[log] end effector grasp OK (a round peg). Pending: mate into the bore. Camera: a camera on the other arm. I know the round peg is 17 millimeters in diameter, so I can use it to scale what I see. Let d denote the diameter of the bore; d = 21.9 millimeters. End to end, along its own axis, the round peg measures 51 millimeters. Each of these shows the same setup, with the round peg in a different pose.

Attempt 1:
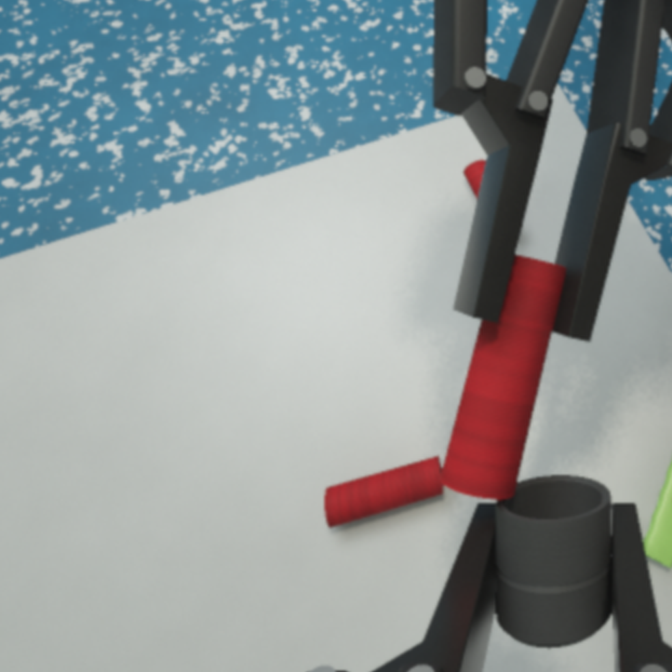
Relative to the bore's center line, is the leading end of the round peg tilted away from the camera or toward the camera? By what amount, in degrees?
4.7 deg toward
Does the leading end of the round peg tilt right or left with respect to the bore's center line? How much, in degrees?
14.4 deg left

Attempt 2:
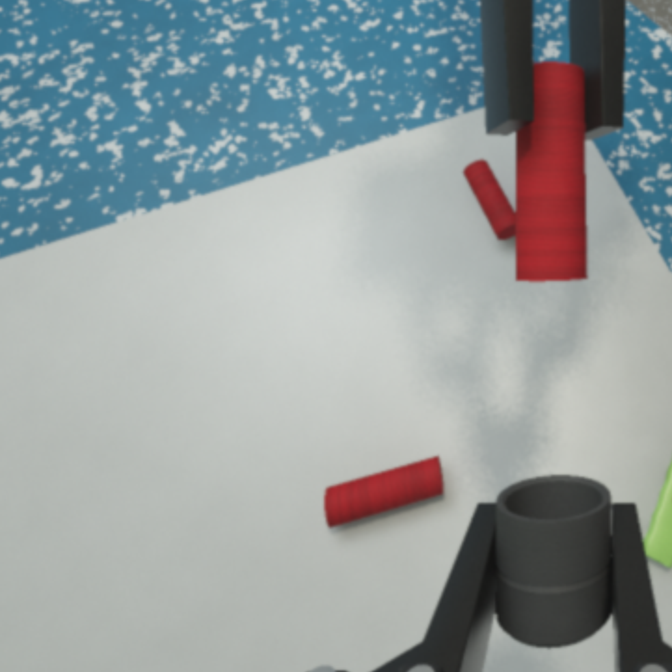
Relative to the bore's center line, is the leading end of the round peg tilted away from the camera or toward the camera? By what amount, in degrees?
0.0 deg
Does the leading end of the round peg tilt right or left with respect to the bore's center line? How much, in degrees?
0.0 deg

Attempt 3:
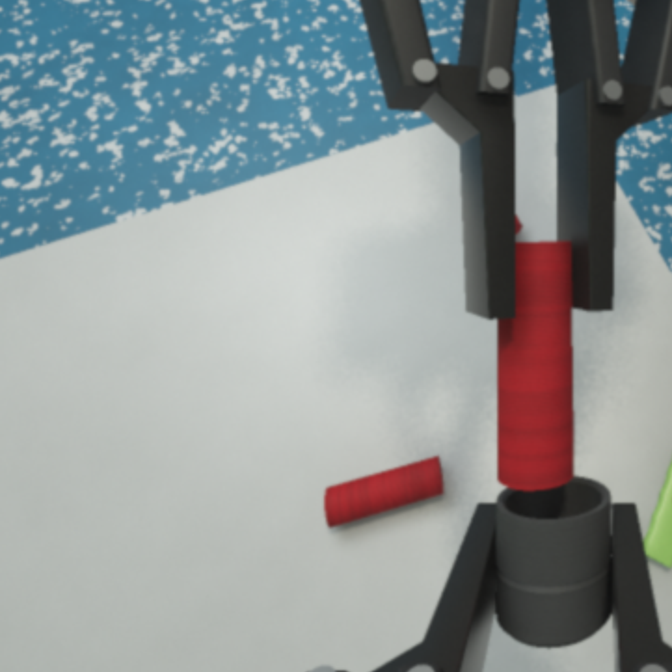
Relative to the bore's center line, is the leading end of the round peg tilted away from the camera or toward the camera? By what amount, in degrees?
0.0 deg
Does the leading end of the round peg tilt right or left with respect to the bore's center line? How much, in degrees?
0.0 deg

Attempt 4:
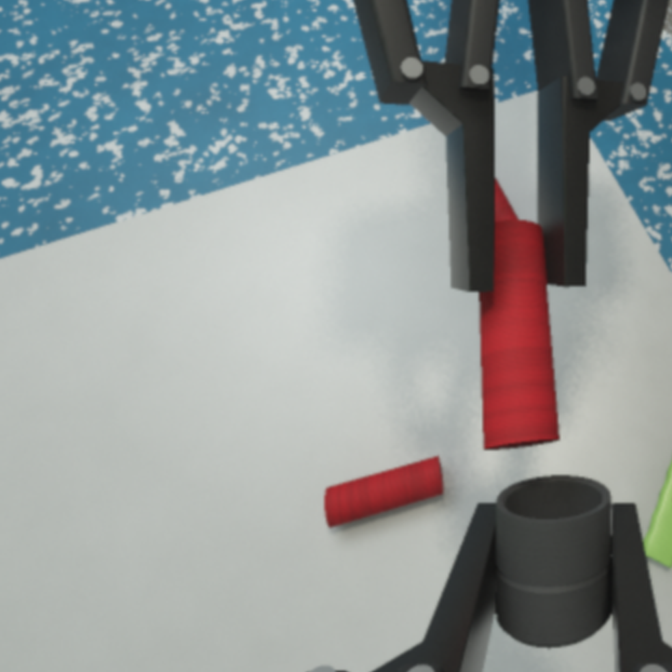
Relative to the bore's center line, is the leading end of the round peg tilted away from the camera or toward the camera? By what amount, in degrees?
20.9 deg toward
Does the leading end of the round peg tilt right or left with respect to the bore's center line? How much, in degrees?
3.9 deg right
